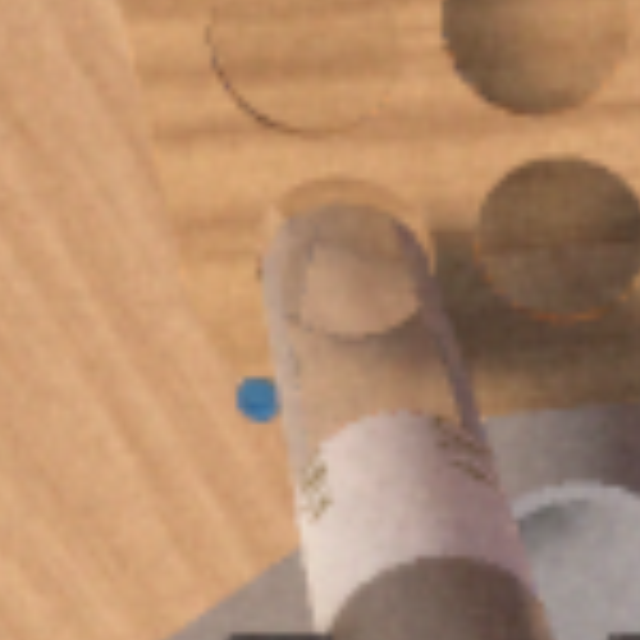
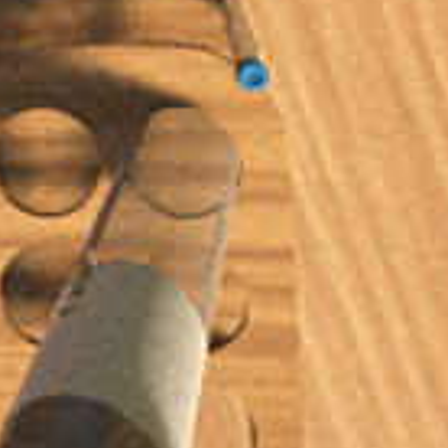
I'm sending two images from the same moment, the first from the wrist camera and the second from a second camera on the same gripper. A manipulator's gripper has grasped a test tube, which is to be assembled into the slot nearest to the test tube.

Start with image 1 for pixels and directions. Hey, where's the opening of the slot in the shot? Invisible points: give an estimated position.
[346, 261]
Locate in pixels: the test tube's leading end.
[346, 280]
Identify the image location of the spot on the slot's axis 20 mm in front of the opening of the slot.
[331, 338]
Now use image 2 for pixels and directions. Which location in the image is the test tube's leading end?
[184, 158]
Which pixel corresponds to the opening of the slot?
[183, 163]
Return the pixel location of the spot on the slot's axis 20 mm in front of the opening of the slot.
[189, 216]
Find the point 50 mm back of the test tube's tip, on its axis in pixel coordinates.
[134, 317]
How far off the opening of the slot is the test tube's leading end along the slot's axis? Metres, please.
0.002 m
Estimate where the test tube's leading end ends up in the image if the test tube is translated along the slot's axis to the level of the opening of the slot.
[183, 154]
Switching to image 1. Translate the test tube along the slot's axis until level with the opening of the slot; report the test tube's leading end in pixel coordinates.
[347, 274]
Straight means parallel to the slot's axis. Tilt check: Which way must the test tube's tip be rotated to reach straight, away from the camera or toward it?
The tip must be rotated 3.5° toward the camera.
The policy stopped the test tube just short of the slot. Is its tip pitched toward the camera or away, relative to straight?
Its tip is pitched away from the camera.
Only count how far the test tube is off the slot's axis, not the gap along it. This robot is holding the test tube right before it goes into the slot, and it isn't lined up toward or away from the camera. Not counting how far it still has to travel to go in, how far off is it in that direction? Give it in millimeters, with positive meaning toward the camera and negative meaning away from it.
-2 mm
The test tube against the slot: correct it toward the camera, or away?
toward the camera
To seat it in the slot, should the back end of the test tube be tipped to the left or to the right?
left
